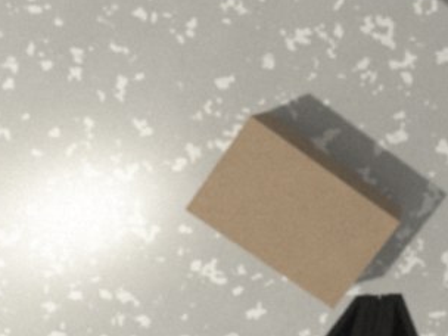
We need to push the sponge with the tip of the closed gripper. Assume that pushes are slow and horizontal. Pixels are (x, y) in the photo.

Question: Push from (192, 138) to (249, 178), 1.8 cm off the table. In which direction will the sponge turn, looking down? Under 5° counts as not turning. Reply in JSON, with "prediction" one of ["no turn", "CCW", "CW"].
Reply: {"prediction": "no turn"}

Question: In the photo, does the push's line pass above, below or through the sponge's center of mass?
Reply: Through it

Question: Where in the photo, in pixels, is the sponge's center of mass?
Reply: (299, 208)

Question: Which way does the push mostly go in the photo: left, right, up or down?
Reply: right
